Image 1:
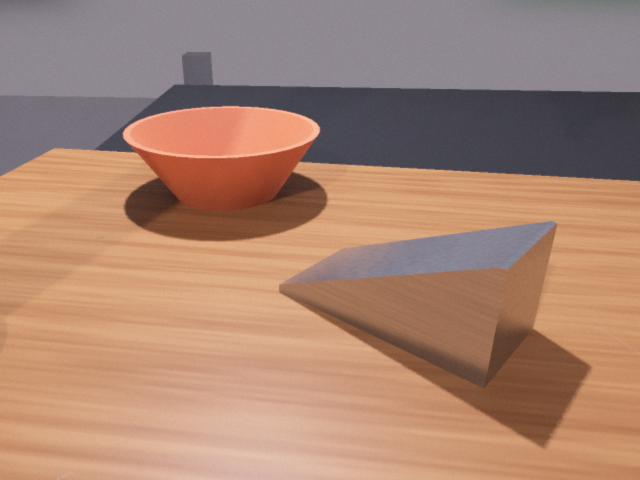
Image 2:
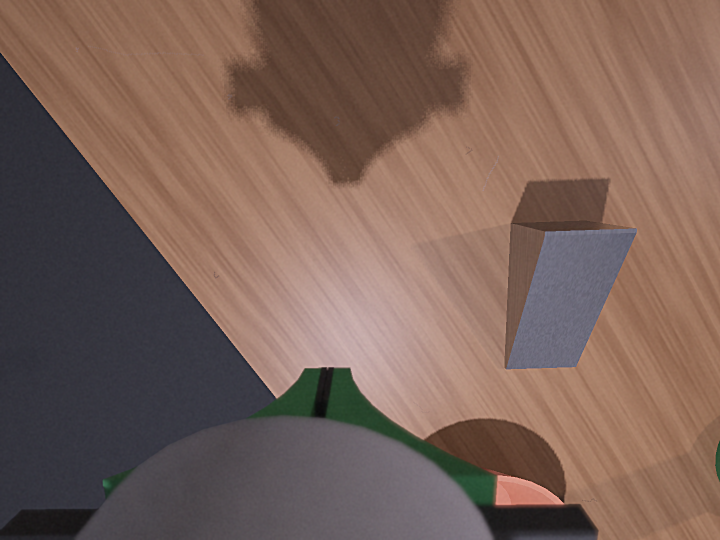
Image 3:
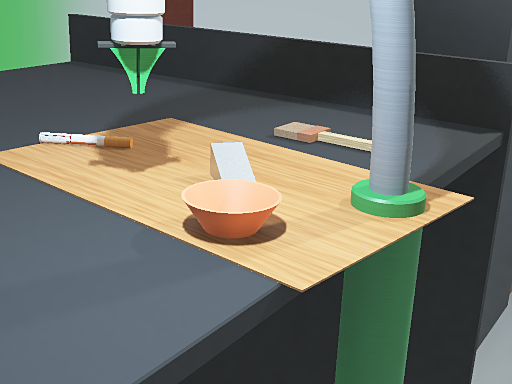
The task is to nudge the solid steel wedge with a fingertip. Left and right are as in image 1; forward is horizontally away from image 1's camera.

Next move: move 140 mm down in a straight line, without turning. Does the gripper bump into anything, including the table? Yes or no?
Yes
